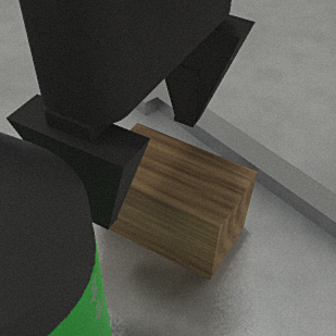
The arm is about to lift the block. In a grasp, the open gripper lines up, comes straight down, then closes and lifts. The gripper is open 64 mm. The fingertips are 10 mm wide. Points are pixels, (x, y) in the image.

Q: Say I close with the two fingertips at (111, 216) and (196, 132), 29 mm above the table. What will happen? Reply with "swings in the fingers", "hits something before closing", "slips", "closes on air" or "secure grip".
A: secure grip
